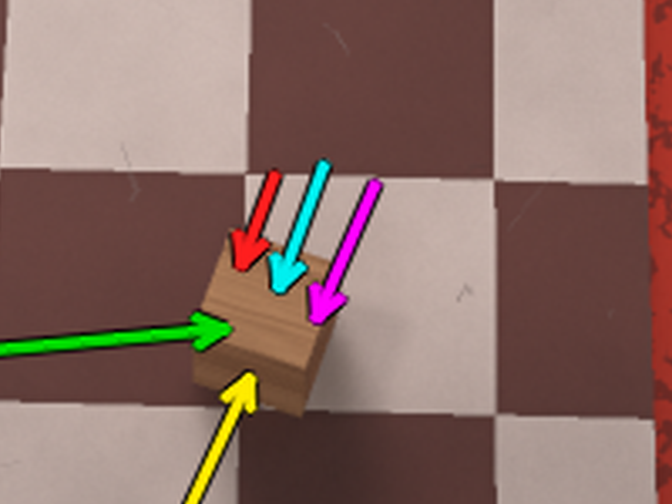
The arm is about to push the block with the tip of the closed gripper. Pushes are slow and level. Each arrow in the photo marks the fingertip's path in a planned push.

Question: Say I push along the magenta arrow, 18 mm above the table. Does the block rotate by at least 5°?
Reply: Yes.
